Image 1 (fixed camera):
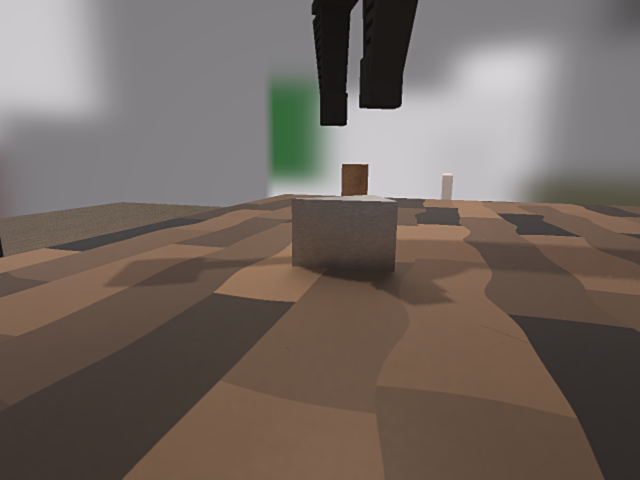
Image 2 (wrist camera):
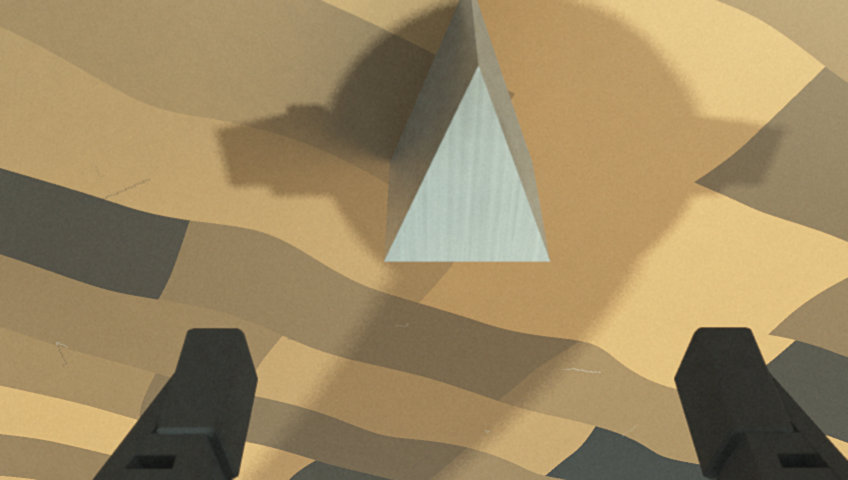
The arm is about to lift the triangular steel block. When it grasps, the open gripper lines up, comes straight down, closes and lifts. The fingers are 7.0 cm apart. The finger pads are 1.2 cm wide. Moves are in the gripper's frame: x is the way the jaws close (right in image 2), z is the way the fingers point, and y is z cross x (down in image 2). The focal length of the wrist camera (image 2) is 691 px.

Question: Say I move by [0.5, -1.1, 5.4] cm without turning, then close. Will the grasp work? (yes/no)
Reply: yes

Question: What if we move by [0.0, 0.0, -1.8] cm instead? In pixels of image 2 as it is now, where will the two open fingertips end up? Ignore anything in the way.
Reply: [229, 460] and [716, 459]
